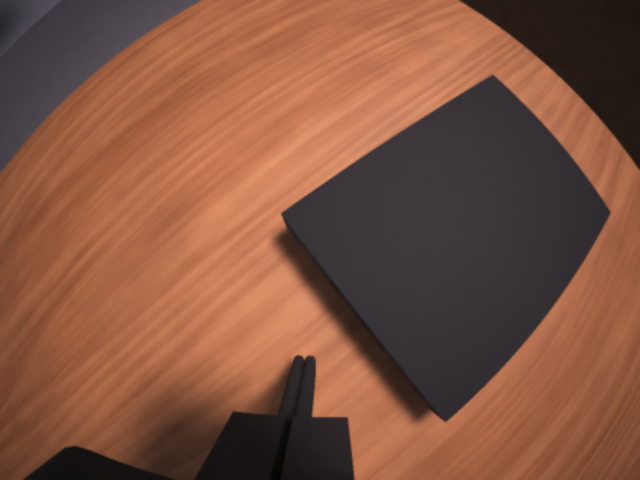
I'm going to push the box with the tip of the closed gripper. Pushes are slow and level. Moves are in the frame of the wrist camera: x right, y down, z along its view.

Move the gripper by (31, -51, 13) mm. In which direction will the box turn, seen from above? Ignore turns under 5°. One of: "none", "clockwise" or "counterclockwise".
clockwise
